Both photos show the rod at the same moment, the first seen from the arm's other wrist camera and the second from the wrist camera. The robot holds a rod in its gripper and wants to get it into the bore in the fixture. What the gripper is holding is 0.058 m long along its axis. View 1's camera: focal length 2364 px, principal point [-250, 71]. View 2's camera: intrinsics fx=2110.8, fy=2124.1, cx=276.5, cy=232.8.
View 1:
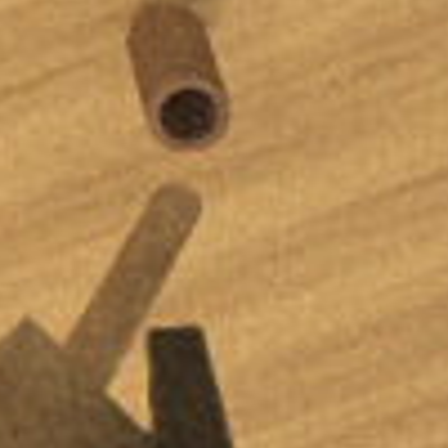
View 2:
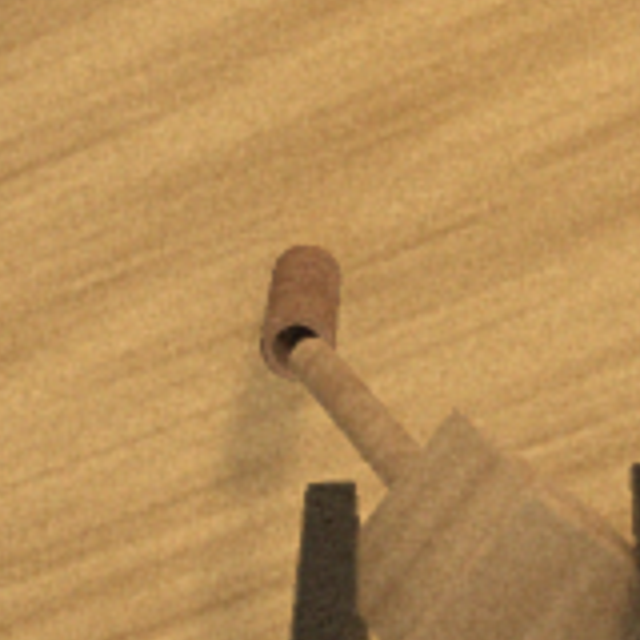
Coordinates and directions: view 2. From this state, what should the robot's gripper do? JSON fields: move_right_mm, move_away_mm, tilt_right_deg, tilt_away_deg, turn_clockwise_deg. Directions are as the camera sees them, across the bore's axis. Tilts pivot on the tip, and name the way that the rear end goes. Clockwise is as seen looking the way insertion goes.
{"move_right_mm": -1.6, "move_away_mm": 4.1, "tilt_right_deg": -19, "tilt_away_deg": 6, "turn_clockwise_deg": 0}

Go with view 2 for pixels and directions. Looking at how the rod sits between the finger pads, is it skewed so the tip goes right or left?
Left
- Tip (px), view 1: [176, 204]
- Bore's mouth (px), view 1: [188, 115]
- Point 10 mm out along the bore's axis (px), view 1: [201, 157]
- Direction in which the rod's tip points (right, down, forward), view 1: [0.39, -0.38, 0.84]
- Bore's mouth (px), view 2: [297, 348]
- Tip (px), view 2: [311, 359]
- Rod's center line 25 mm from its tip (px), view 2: [393, 455]
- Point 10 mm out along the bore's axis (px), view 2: [292, 388]
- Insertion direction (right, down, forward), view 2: [0.06, -0.35, 0.93]
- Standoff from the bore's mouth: 1.1 cm
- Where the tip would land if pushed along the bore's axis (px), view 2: [317, 314]
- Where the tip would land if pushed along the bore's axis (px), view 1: [163, 154]

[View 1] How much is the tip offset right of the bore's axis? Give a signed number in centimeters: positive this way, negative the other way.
-0.3

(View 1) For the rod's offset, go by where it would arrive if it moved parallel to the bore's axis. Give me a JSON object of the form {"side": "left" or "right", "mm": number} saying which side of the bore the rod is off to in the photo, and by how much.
{"side": "left", "mm": 3}
